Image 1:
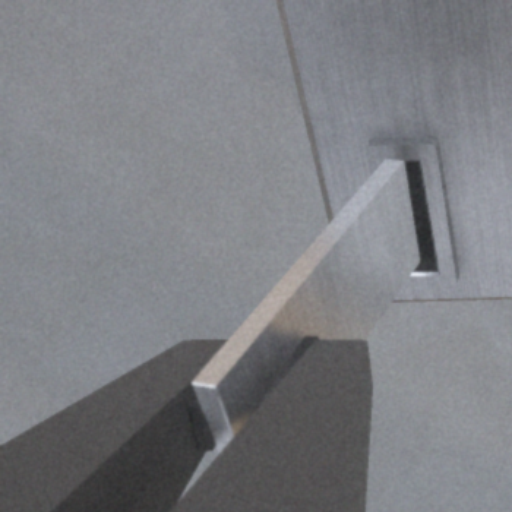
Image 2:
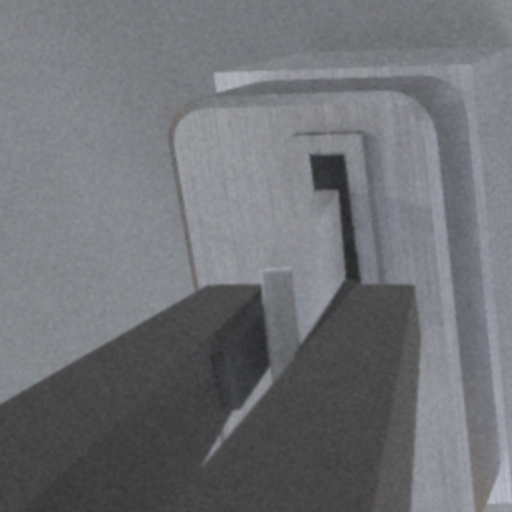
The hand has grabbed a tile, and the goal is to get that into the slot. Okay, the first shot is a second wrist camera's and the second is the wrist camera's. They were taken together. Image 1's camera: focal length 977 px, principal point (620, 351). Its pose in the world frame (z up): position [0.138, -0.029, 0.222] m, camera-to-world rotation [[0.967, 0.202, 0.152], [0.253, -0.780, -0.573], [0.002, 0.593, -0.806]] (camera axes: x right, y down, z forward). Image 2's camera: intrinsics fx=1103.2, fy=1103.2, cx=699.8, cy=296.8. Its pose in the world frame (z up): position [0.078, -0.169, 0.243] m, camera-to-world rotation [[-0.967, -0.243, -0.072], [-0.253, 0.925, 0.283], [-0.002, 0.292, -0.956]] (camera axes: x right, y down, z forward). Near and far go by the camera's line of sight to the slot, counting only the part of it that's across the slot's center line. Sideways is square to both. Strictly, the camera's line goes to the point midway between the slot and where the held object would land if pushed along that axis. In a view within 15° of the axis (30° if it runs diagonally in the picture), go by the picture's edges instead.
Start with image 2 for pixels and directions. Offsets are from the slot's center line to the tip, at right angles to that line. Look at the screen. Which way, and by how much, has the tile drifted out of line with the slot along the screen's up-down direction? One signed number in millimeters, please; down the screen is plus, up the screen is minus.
+3.7 mm
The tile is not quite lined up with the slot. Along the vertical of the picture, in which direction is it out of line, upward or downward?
Downward
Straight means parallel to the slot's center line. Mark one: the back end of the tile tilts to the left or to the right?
right
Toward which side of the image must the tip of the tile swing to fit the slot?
Right
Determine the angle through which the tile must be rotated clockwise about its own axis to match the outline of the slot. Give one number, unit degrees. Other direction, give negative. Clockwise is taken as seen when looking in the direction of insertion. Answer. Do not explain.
-2
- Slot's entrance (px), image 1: (413, 220)
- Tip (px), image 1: (403, 211)
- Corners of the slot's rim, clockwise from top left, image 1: (386, 163), (419, 162), (437, 273), (407, 274)
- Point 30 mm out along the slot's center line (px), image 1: (378, 319)
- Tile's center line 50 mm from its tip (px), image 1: (251, 409)
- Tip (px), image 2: (332, 251)
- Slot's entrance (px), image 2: (334, 223)
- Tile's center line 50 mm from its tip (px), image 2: (292, 340)
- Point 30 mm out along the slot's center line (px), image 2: (261, 275)
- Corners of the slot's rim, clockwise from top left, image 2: (308, 156), (343, 154), (360, 288), (326, 289)
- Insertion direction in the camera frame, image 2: [0.00, -0.29, 0.96]
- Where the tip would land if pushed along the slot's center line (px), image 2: (339, 246)
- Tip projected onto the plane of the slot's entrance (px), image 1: (407, 201)
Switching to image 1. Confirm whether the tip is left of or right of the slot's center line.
Left
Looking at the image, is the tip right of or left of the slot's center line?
Left
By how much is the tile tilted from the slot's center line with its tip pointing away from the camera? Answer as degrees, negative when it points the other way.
-8
